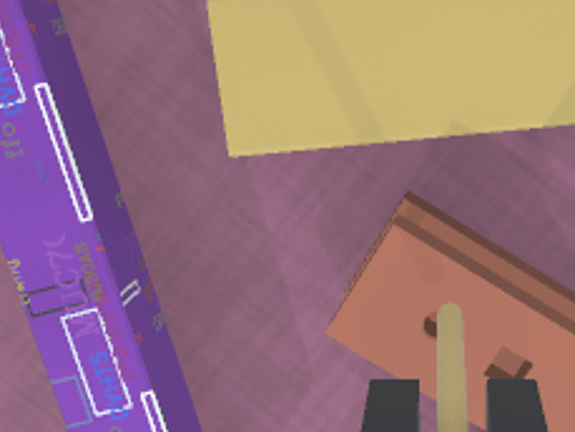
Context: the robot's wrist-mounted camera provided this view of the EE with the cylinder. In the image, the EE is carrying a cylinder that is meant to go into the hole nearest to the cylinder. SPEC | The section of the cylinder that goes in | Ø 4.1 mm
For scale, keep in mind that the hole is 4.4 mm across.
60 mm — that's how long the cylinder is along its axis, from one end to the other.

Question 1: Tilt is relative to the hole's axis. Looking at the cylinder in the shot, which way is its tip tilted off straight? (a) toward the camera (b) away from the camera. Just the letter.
a

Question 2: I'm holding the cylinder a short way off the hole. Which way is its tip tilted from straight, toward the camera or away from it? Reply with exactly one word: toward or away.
toward

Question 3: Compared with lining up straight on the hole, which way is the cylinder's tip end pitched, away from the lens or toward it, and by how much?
Toward the lens, 3°

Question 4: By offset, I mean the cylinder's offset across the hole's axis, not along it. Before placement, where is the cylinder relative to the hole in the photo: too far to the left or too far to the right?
It's too far to the right.

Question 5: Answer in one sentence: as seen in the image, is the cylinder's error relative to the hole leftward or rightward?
Its error is rightward.

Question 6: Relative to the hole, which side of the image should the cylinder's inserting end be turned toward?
Right

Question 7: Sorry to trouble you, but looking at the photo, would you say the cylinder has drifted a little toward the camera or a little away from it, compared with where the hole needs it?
toward

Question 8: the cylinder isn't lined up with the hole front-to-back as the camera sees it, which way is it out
forward, toward the camera

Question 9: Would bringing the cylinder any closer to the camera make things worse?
Yes
